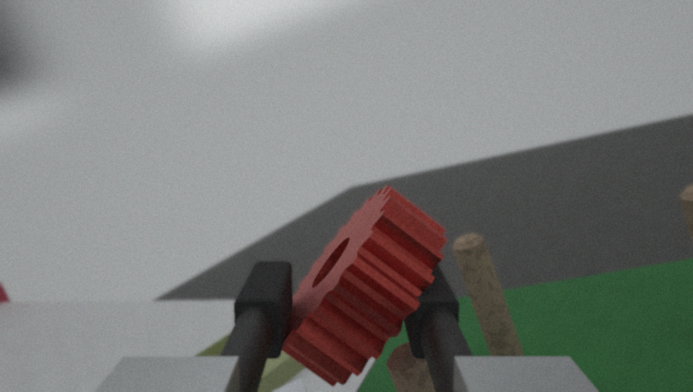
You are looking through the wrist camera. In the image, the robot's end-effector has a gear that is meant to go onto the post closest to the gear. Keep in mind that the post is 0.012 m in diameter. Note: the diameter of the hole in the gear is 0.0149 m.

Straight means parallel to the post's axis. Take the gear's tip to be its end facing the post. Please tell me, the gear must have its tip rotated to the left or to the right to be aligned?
To the left.

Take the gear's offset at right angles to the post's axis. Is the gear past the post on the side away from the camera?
No

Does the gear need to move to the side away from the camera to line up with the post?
Yes

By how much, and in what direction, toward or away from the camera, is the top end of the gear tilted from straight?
3° away from the camera

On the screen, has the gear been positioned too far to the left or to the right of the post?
It has been positioned too far to the left.

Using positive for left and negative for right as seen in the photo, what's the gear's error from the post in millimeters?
+0.9 mm

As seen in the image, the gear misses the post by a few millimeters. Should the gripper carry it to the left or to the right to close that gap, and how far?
To the right, 0.9 mm
